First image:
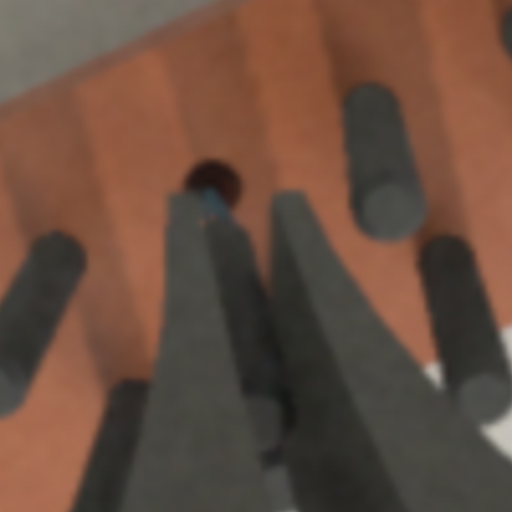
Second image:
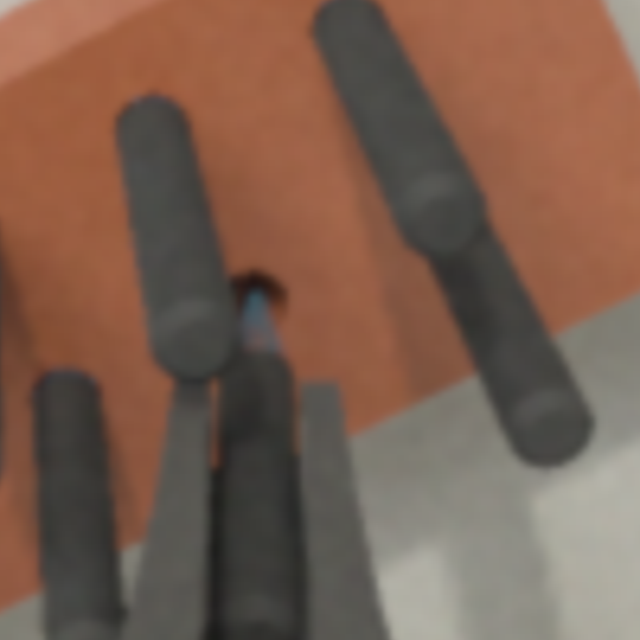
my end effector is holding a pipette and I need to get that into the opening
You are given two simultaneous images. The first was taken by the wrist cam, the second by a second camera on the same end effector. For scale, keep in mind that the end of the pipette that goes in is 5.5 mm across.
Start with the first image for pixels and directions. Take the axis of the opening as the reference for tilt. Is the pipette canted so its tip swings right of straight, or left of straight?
Left
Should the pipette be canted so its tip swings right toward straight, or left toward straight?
Right
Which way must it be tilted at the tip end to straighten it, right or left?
right
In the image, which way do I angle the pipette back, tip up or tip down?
Tip down
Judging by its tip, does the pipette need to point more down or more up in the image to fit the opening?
down
